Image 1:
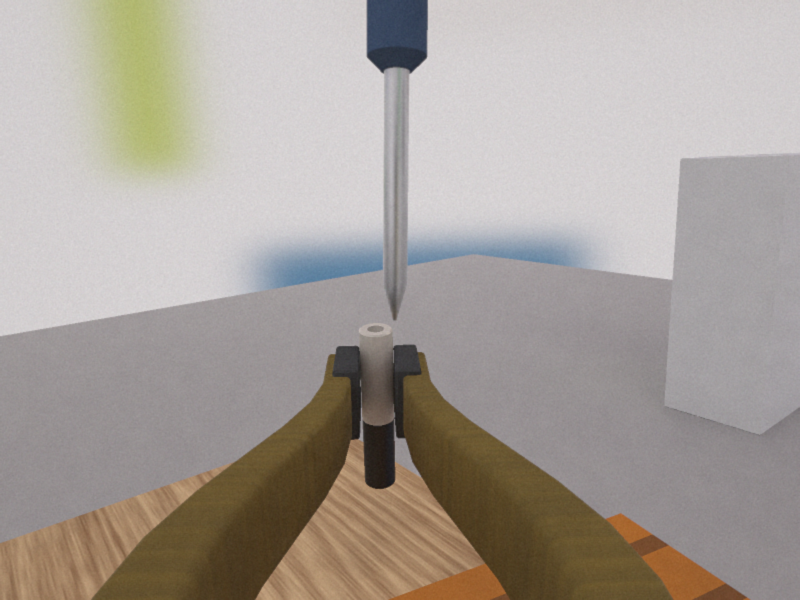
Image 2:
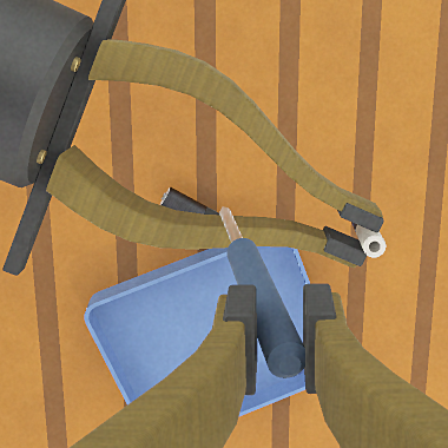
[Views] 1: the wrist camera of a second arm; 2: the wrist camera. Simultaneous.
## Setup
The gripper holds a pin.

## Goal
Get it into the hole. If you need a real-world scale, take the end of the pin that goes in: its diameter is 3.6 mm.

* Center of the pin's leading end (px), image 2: (222, 207)
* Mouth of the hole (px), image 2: (374, 246)
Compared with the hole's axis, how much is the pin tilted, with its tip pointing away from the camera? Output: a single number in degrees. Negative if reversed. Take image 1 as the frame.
-14
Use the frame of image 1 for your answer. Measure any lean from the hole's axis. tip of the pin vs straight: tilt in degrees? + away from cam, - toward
-14°
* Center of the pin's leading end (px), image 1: (394, 320)
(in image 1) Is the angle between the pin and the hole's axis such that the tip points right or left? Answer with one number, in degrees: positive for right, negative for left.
-2
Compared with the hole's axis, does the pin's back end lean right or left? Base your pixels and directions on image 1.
Right
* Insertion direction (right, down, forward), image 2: [-0.06, -0.25, 0.97]
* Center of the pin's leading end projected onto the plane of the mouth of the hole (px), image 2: (228, 192)
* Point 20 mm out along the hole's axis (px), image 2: (382, 262)
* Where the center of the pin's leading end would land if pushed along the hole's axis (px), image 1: (397, 466)
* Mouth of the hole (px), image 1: (375, 328)
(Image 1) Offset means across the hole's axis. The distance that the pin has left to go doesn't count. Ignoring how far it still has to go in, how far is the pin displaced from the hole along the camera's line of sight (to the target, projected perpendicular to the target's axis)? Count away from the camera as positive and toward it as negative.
-57.6 mm
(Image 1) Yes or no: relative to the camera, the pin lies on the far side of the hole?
No
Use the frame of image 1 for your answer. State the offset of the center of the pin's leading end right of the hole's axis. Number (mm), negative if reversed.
3.6
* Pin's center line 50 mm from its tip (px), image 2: (250, 271)
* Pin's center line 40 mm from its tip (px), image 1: (397, 36)
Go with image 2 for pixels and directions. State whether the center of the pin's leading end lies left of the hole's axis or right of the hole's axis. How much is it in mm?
Left, 53.6 mm
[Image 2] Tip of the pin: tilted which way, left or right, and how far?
12° to the left
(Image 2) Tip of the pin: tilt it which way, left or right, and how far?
12° to the right
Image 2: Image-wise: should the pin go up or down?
Down
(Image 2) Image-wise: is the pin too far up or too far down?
Too far up
